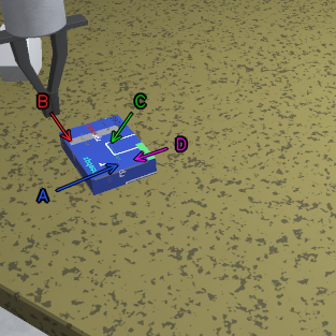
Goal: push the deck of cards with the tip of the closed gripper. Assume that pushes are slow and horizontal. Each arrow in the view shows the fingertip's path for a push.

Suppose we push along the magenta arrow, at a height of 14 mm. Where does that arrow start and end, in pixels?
From (166, 148) to (135, 159)

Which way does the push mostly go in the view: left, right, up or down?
left

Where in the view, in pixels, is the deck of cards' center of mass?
(106, 152)

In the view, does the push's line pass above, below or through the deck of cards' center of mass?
Below it

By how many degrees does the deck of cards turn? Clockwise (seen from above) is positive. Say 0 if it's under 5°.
18
